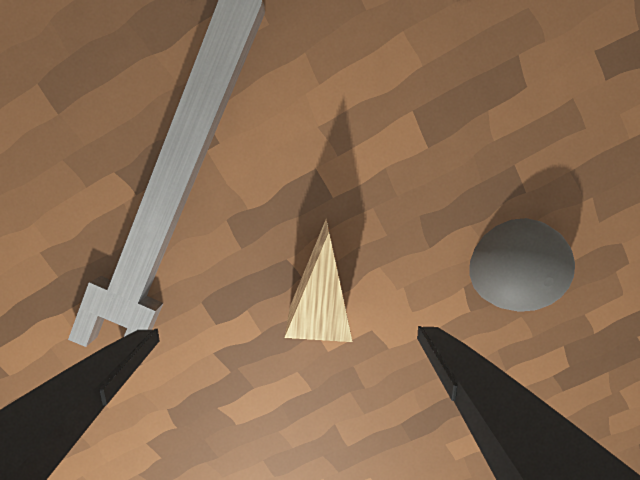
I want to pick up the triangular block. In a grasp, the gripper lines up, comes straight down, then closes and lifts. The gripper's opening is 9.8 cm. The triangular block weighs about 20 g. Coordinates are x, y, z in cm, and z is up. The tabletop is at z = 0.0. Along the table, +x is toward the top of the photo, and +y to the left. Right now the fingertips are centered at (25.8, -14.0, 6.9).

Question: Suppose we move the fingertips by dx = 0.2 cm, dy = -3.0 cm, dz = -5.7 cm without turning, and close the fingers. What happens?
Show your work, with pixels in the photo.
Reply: Open fingertips: (262, 274) and (439, 273)
Their height above the table: 1.2 cm
Way in: clear.
The fingers overlap it by 2.2 cm from their tips.
Width at the pads: 1.7 cm
Once gripped, the pads press on it about 15° from head-on.
Weight: about 20 g
Center of mass: (321, 292), 0.9 cm horizontally from the middle of where it's gripped
The pads can hold that.
Answer: It's held firmly, and lifts cleanly.
